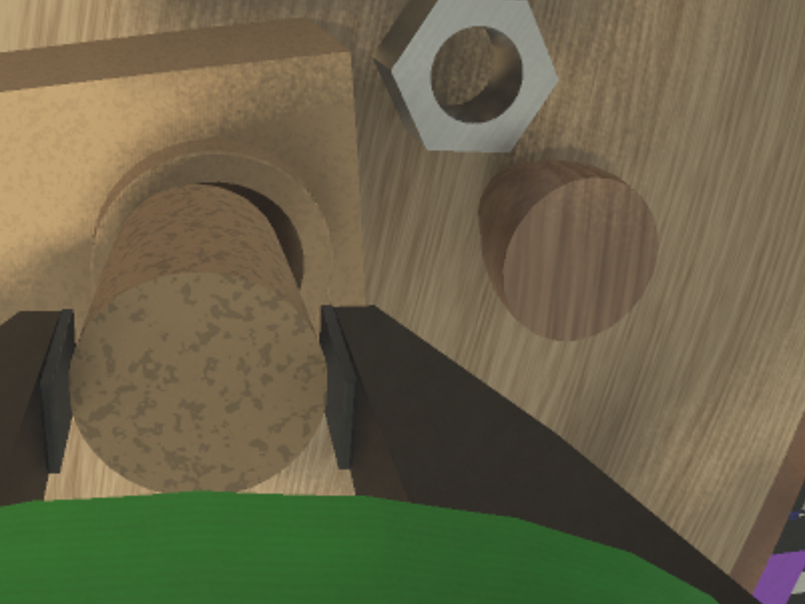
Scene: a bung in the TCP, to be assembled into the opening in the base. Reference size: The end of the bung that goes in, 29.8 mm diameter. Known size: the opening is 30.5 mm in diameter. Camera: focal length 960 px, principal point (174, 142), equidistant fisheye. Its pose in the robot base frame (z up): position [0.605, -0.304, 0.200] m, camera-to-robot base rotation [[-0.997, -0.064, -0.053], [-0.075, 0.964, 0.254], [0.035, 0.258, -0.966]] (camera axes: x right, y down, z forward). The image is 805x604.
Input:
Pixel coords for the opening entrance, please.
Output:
(213, 269)
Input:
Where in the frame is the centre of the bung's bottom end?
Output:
(196, 265)
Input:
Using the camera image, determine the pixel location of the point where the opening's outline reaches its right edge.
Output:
(303, 253)
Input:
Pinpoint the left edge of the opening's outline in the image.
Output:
(122, 284)
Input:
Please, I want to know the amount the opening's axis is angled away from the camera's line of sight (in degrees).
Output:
23°
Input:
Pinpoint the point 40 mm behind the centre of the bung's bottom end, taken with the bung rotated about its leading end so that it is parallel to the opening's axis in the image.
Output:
(214, 388)
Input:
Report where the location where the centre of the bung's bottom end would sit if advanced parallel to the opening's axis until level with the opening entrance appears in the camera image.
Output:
(195, 257)
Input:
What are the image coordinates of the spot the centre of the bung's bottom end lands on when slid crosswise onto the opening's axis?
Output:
(214, 278)
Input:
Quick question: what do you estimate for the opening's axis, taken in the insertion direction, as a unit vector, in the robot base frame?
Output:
[0.00, 0.00, -1.00]
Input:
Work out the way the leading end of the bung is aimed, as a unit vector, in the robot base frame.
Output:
[-0.05, 0.01, -1.00]
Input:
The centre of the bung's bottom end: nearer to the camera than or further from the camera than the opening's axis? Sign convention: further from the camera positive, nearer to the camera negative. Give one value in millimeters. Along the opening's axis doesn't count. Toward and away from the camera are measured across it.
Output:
-2.7
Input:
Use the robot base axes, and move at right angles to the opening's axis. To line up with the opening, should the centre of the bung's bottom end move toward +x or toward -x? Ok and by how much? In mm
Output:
-x, 3.2 mm
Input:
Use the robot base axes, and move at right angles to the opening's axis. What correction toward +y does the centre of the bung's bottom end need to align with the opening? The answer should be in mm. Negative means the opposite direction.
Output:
2.0
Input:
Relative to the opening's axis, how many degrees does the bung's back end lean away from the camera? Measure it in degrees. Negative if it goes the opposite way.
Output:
-1
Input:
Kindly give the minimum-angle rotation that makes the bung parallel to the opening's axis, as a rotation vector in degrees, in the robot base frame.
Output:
[0, -3, 0]
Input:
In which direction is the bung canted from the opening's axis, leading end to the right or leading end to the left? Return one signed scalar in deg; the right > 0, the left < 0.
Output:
3
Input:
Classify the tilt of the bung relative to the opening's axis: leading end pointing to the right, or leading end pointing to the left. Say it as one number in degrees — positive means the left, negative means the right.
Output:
-3
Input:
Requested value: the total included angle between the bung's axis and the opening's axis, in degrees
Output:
3°
